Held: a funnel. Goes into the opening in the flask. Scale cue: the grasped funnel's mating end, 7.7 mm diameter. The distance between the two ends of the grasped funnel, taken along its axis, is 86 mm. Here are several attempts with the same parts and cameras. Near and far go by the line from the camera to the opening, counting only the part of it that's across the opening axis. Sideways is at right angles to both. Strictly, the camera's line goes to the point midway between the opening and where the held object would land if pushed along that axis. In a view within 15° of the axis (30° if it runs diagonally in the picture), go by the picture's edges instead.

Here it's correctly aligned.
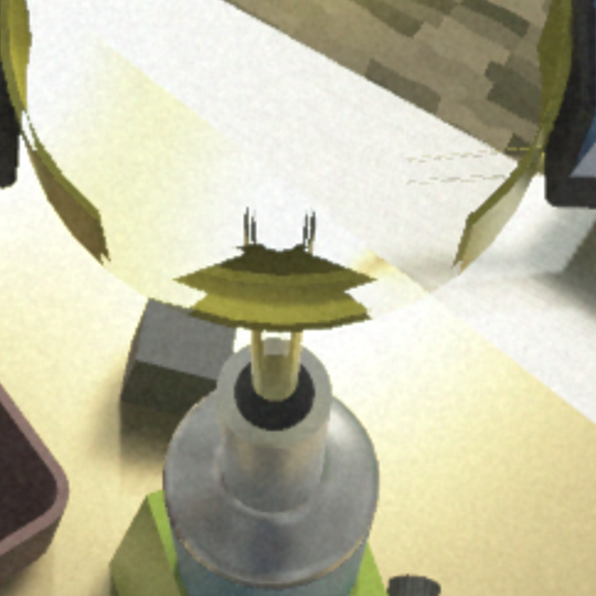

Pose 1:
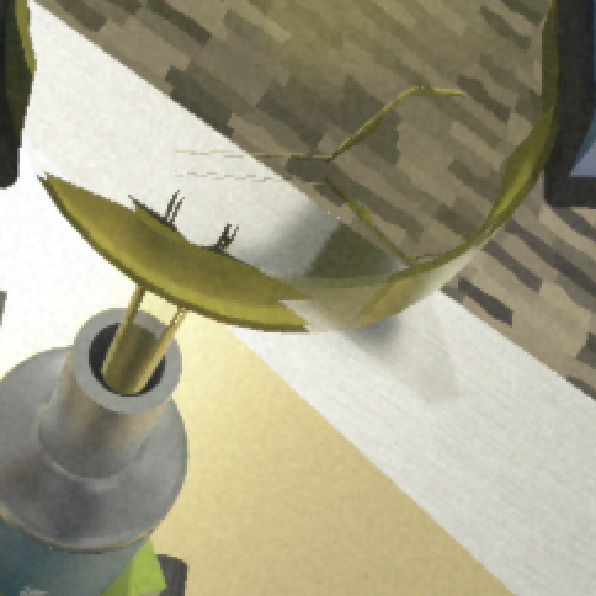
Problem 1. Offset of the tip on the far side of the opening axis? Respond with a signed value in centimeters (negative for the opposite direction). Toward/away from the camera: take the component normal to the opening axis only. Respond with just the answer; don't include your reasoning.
-0.72
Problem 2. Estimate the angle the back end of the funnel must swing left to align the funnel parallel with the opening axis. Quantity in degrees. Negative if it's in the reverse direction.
0.0
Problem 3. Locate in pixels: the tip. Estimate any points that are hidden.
(125, 372)
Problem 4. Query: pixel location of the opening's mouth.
(127, 359)

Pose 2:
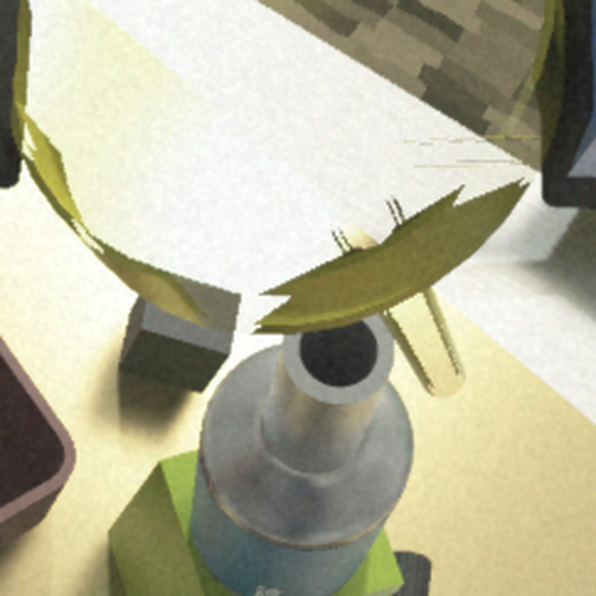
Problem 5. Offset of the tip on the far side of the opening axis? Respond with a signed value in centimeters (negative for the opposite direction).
-0.19
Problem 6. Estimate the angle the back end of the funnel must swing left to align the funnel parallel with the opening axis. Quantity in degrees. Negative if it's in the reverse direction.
-18.6
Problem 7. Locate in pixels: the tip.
(442, 376)
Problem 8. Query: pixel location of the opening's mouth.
(338, 349)

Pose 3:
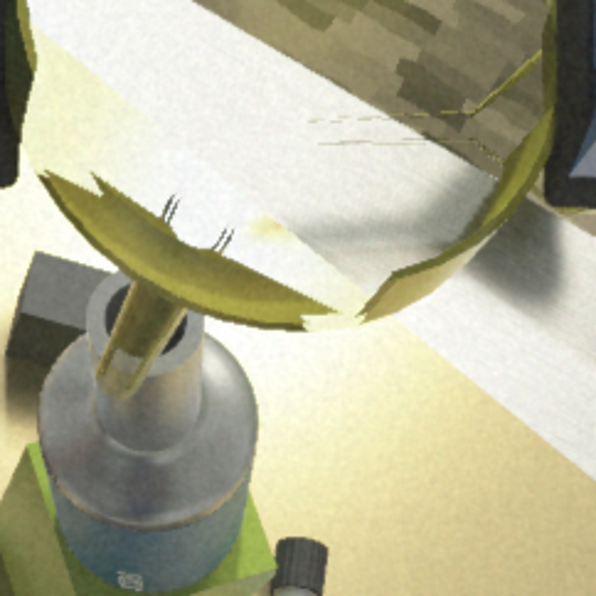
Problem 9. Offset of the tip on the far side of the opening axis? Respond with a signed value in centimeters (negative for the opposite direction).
-0.85
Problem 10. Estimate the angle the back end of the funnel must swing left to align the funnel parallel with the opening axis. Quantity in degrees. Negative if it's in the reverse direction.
11.6
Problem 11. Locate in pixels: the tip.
(118, 376)
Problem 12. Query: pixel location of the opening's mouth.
(145, 319)
